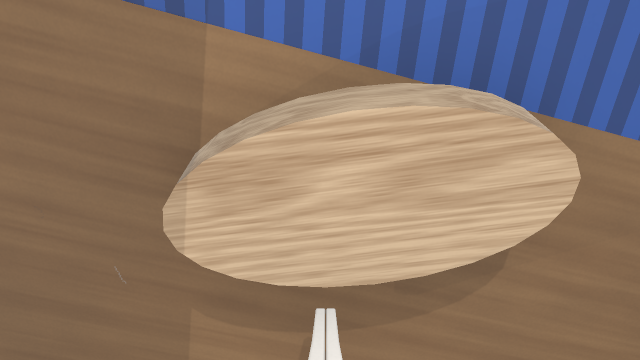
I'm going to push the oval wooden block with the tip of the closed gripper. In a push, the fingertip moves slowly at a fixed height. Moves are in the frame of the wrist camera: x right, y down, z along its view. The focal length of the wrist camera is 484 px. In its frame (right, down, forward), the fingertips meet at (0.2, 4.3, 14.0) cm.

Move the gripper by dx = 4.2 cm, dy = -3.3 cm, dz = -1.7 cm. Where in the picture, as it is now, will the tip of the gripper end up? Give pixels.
(493, 219)

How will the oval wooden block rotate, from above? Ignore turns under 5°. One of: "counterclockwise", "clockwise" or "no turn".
counterclockwise
